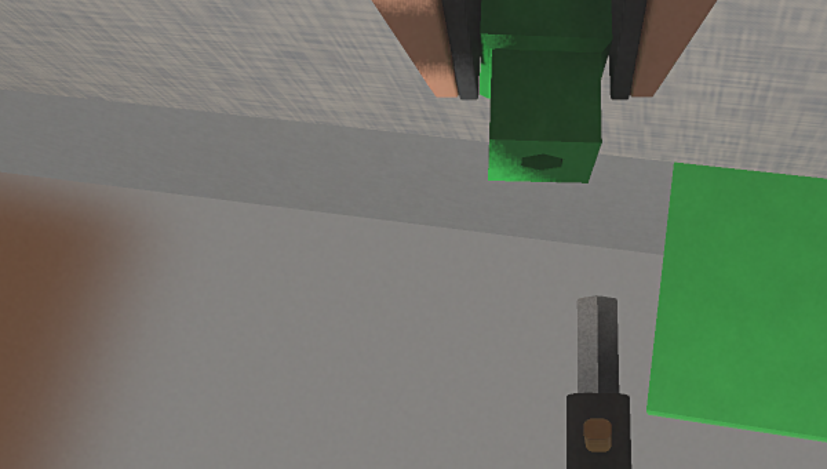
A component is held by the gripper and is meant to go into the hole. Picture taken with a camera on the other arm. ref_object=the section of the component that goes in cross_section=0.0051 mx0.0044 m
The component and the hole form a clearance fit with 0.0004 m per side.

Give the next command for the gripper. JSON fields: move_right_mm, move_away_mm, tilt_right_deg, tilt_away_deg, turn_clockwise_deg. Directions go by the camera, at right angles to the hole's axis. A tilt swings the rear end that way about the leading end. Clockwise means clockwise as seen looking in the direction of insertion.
{"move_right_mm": -6.5, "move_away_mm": 6.5, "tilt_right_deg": 1, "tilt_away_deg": 4, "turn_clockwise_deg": 8}
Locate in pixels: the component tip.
[597, 301]
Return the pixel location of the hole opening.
[541, 162]
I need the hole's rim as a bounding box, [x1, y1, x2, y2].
[521, 154, 562, 170]
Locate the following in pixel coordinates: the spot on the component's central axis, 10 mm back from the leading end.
[598, 393]
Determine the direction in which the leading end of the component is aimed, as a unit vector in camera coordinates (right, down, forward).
[0.02, -0.89, 0.45]
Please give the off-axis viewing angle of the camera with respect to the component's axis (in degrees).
73.9
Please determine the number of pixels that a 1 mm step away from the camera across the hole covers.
2.8
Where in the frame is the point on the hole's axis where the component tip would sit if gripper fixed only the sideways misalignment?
[541, 313]
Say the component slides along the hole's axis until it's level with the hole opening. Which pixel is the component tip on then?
[594, 143]
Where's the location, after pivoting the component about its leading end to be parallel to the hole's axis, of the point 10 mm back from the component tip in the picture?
[599, 394]
